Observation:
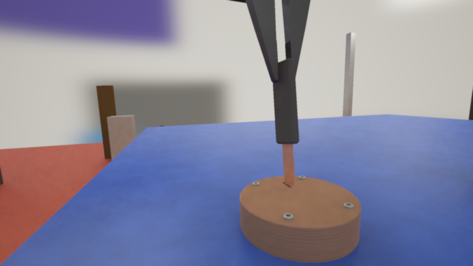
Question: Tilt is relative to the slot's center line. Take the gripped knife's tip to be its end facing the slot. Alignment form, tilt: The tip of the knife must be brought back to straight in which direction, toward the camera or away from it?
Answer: The tip must be brought back 9° away from the camera.
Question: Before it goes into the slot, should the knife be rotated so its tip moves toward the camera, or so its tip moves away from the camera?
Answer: It should be rotated so its tip moves away from the camera.
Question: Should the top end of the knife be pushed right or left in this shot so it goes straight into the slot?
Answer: Right.
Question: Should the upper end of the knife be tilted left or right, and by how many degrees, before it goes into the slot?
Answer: Right, 4 degrees
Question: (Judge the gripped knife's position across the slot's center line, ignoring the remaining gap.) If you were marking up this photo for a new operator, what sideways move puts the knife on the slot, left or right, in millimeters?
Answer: Left, 3 mm
